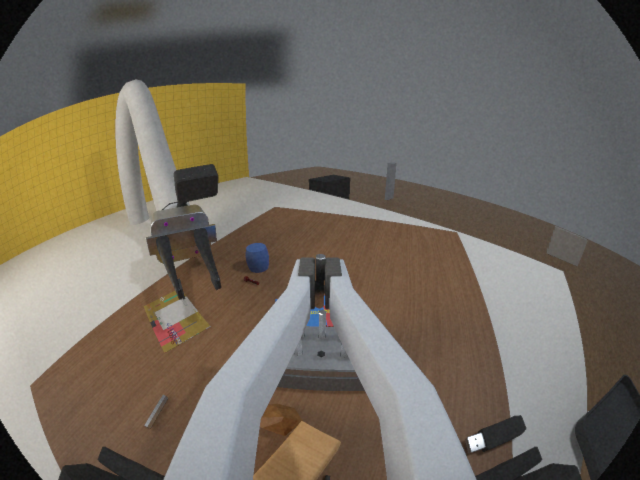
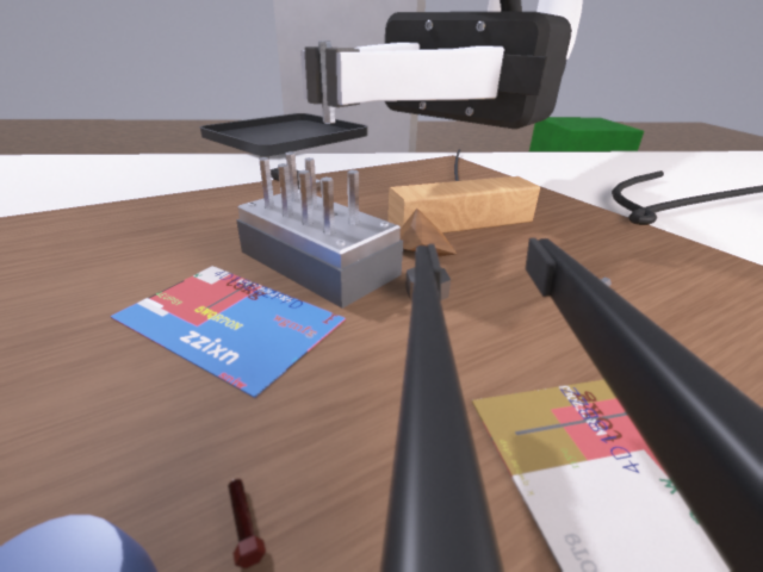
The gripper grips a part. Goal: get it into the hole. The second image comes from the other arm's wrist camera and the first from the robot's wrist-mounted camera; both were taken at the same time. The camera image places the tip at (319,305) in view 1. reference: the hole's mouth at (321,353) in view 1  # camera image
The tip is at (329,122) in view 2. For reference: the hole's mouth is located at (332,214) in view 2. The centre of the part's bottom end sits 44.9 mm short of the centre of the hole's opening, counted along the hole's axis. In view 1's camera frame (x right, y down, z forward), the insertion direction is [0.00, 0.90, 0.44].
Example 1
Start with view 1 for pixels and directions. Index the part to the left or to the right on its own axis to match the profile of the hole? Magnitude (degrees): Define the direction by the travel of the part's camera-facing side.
Unclear from this view: somewhere between 14° left and 21° right. A closer look or another angle would help.
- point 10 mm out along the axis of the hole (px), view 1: (321,345)
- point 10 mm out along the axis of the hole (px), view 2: (331,195)
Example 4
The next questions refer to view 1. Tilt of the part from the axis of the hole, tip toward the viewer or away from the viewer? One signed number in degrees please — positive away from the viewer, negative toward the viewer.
0
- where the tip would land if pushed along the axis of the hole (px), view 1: (319,352)
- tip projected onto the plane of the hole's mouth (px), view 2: (332,215)
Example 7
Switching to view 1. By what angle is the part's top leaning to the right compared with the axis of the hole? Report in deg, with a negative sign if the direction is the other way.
1
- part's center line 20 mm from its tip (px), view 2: (326,73)
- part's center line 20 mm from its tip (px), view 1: (320,276)
